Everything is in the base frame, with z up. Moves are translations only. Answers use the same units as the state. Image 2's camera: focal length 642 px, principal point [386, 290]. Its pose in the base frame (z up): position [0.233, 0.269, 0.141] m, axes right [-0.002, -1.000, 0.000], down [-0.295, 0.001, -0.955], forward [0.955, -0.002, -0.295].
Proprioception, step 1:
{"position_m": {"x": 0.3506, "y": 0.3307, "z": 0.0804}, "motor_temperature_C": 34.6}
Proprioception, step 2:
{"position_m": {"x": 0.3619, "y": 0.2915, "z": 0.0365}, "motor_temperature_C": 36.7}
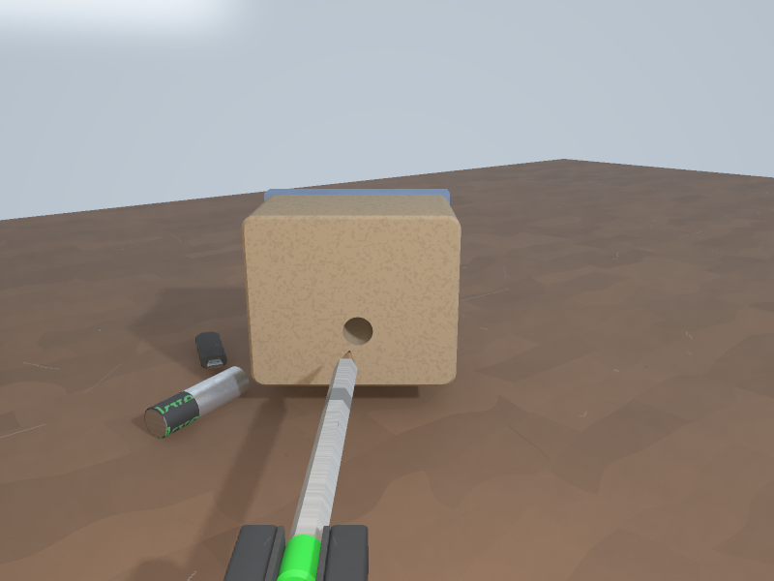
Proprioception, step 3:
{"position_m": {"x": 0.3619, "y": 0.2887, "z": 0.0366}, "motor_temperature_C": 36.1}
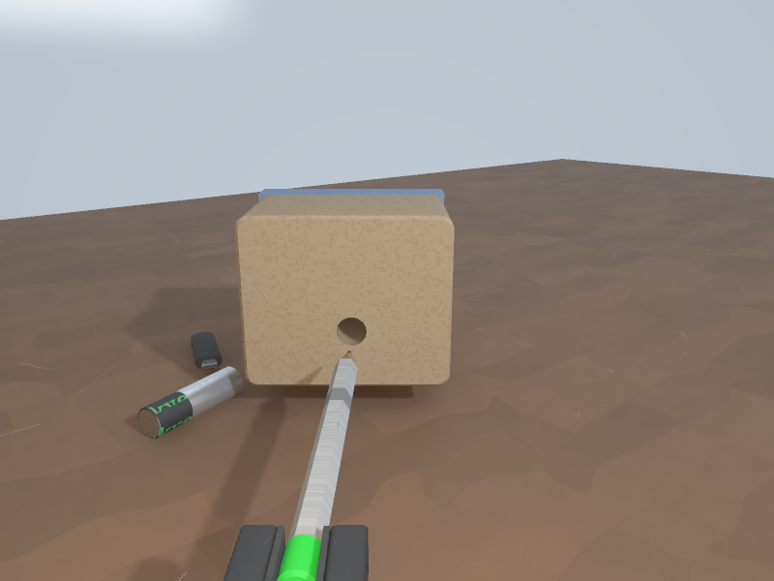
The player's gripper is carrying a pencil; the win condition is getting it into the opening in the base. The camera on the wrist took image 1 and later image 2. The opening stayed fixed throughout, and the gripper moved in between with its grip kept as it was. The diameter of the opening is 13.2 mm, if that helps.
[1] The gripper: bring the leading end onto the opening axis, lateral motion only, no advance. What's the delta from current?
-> {"x": 0.0000, "y": 0.0000, "z": 0.0031}
